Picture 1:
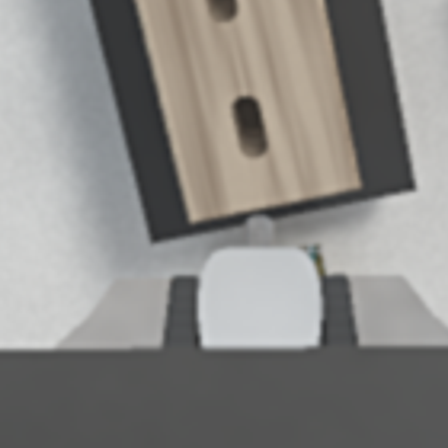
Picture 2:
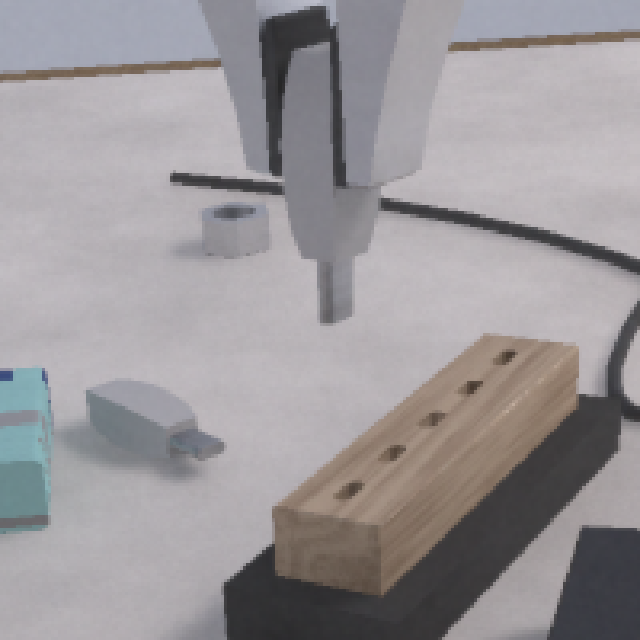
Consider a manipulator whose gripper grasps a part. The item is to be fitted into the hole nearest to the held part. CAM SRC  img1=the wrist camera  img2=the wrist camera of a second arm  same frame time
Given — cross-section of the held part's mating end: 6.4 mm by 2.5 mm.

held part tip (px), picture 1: (259, 249)
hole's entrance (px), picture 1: (249, 127)
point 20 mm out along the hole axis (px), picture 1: (253, 199)
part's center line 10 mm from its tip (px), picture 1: (259, 293)
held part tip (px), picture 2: (336, 318)
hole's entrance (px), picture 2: (348, 490)
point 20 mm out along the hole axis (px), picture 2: (344, 363)
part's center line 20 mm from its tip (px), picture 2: (332, 173)
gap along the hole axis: 27 mm
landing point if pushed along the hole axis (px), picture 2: (343, 495)
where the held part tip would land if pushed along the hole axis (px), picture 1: (254, 143)

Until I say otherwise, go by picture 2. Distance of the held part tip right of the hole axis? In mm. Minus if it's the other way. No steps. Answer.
-1

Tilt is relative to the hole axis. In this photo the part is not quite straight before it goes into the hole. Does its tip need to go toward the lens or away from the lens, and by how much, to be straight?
Away from the lens, 2°

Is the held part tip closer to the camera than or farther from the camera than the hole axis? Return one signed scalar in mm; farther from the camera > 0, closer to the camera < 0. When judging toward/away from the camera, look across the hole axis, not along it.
-2

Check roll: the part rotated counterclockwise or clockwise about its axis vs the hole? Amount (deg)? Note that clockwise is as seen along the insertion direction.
11° clockwise
